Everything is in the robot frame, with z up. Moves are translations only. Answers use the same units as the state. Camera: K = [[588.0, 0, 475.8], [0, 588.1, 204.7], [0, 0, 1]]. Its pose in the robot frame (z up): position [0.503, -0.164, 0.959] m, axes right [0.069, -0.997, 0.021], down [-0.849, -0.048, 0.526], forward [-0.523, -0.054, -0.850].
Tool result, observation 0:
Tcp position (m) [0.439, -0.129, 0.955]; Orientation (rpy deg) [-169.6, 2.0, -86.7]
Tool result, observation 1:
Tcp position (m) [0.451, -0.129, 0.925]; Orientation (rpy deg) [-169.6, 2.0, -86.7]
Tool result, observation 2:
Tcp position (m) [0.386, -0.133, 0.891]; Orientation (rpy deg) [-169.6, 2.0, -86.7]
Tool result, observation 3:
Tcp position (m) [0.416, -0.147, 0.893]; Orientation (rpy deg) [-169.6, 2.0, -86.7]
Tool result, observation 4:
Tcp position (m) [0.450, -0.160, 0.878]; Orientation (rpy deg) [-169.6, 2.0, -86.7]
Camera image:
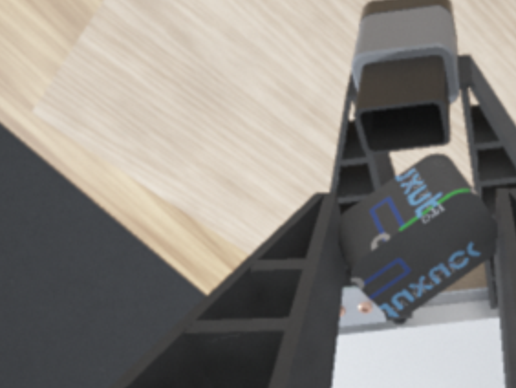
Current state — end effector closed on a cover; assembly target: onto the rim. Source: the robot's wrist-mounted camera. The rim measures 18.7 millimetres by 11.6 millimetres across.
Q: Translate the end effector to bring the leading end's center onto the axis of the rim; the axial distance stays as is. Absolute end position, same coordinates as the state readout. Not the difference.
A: [0.448, -0.158, 0.878]
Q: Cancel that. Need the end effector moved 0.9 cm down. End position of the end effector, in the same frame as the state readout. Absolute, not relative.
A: [0.450, -0.160, 0.869]
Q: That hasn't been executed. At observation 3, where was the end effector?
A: [0.416, -0.147, 0.893]
